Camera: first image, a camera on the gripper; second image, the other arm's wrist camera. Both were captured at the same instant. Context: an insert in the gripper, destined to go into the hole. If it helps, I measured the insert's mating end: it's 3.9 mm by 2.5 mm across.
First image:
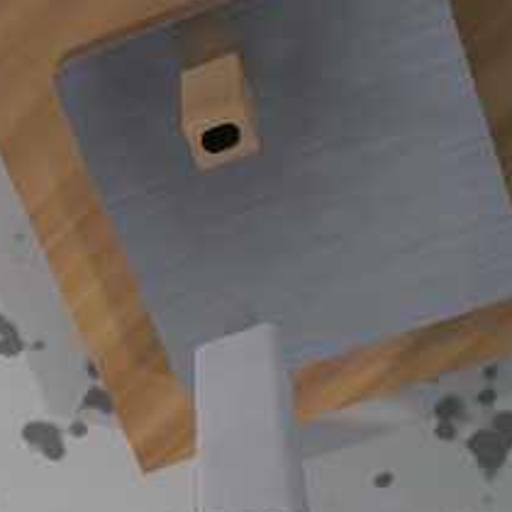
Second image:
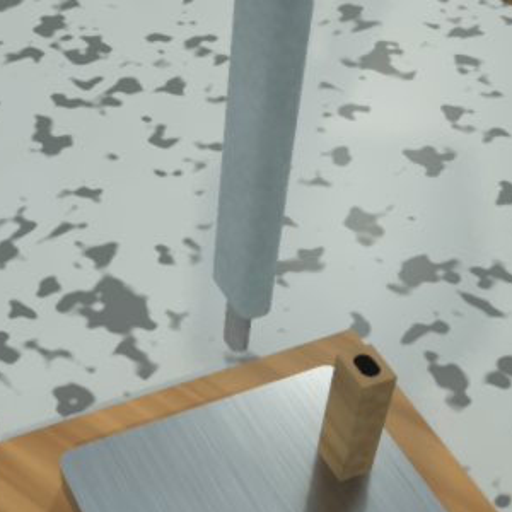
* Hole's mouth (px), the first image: [220, 138]
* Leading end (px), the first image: [237, 318]
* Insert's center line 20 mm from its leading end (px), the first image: [244, 403]
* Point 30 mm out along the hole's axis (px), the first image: [230, 246]
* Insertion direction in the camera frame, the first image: [0.06, -0.48, 0.88]
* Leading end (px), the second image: [235, 342]
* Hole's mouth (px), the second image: [366, 365]
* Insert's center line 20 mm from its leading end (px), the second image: [250, 208]
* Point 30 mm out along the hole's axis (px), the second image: [414, 168]
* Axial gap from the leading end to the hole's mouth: 7 mm
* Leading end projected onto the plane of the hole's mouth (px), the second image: [231, 380]
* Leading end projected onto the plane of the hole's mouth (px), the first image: [235, 292]
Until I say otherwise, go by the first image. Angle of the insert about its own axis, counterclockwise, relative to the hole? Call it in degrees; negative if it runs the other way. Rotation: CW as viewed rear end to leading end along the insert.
0
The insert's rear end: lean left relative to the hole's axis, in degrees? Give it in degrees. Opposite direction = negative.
0
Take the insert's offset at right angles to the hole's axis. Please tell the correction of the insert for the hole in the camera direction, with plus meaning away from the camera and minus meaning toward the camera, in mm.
-18 mm
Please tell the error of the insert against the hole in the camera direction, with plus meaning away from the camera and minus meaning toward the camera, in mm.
+18 mm
